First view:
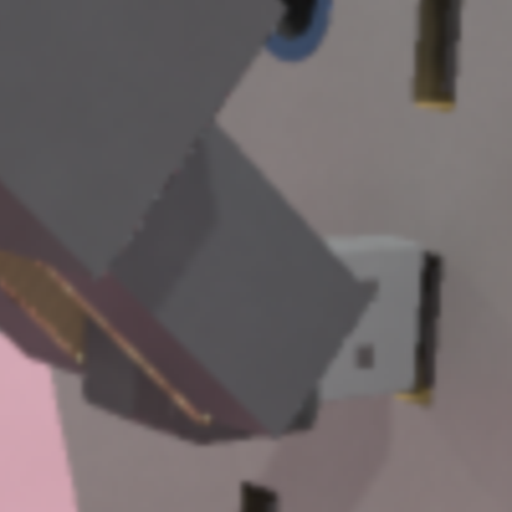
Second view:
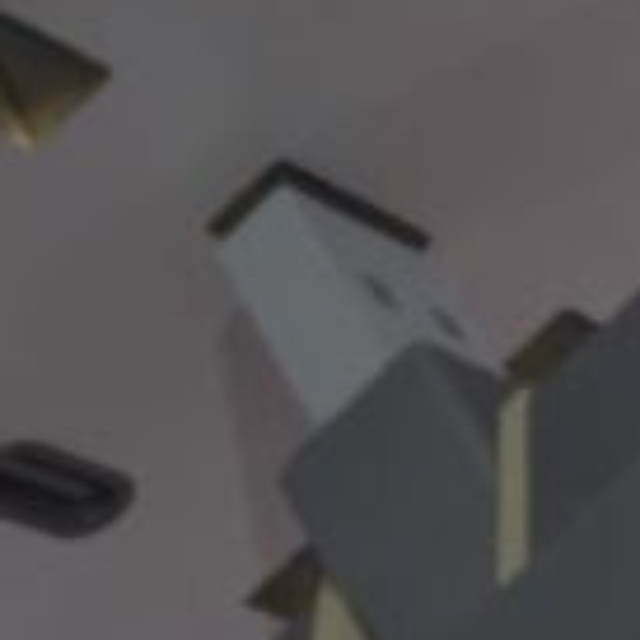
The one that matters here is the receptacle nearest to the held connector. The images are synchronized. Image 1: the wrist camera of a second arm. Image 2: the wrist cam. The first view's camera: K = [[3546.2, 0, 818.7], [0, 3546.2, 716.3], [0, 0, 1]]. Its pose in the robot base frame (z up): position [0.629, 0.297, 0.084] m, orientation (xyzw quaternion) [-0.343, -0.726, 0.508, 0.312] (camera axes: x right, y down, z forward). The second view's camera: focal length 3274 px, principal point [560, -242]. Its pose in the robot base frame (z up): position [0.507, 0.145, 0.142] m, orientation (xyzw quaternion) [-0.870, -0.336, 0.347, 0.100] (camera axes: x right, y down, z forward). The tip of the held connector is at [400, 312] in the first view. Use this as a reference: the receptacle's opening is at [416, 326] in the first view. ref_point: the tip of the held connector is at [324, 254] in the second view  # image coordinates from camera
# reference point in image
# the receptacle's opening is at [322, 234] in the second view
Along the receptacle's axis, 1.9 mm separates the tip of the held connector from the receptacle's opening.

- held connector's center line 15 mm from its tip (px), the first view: [257, 327]
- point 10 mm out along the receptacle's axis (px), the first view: [321, 335]
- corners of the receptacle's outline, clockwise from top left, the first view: [401, 243], [443, 255], [432, 409], [390, 396]
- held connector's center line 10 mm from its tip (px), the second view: [422, 412]
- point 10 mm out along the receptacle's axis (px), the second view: [413, 392]
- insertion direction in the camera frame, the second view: [-0.45, -0.61, 0.66]
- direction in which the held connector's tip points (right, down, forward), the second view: [-0.47, -0.59, 0.66]
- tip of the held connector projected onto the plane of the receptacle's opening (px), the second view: [307, 224]
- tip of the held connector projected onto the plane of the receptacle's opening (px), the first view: [418, 311]

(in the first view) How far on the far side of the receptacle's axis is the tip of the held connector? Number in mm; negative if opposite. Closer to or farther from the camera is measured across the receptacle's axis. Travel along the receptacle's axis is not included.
-0.4

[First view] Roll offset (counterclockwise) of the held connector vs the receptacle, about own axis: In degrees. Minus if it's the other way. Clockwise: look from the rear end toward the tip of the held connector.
0

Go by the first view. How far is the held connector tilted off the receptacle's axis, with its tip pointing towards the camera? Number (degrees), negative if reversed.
-1

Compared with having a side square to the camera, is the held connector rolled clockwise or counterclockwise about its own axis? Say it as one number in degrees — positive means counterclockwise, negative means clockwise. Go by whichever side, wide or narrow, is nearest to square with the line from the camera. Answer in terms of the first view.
-15

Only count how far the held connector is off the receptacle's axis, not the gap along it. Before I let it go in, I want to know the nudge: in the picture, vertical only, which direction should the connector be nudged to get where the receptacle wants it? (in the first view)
Down

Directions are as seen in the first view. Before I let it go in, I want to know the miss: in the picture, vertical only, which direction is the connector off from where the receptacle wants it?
Up
